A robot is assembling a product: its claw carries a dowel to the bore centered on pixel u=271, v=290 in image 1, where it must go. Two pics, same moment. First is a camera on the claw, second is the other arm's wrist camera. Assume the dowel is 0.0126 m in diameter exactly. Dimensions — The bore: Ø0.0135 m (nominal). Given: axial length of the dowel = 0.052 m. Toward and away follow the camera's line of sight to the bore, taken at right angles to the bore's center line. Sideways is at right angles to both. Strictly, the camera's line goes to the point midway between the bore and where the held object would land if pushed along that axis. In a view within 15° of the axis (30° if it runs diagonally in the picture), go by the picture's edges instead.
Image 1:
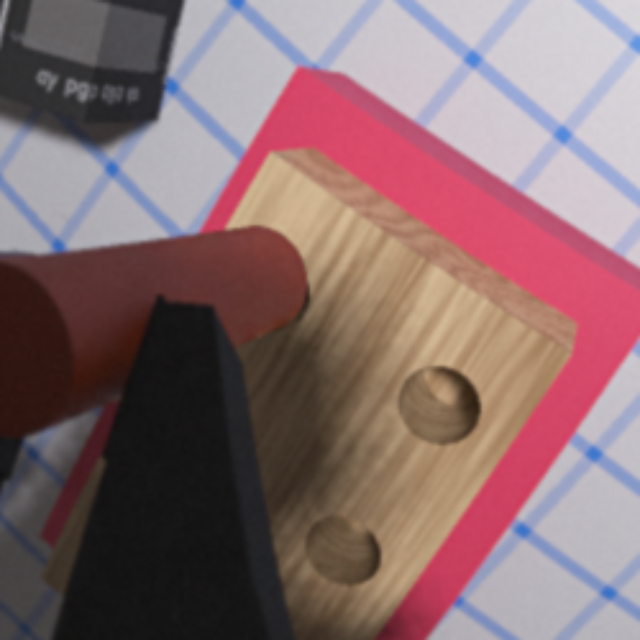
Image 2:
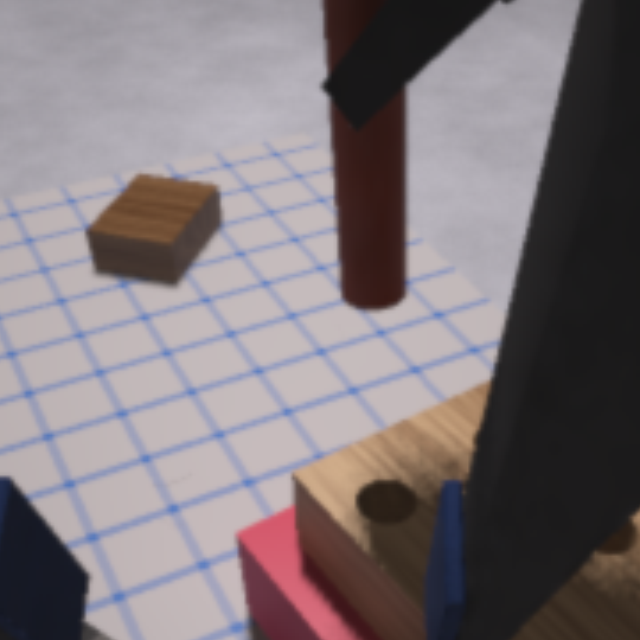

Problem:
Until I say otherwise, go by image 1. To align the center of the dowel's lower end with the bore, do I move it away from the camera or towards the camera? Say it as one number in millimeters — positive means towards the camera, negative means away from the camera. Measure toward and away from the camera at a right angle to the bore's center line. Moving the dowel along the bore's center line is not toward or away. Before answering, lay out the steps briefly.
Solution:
Image 1: leading end at [257, 278], bore at [271, 290]
Image 2: leading end at [374, 292], bore at [386, 501]
Let g be the gap along the axis, d the offset away from image 1's camera, and s the offset downward in image 1
s ≈ -2.3 mm
In image 1 it looks 0.8 mm out along the axis: 0.38 g + 0.92 d + 0.02 s = 0.8
In image 2 it looks 39.3 mm out along the axis: 0.7 g - 0.71 d + 0.09 s = 39.3
Solving: g = 40.4 mm, d = -15.8 mm
Final answer: -15.8
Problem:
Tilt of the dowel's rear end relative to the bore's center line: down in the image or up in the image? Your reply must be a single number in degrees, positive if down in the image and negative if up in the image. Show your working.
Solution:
Leading end at [257, 278]
50 mm back along its center line: [19, 345]
If it were straight, that would be at [23, 381]
The difference has a component of 34.1 px up in the image
At about 14.03 px/mm, that's 34.1 / 14.03 = 2.4 mm
Its rear end leans asin(2.4 / 50) = 3° that way, so its leading end points down in the image
Final answer: -3
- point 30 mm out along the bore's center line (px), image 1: [196, 328]
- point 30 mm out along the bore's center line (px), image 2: [392, 389]
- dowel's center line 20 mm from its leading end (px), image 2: [370, 187]
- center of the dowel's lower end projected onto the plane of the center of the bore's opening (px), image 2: [369, 451]
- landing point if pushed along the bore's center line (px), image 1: [347, 238]
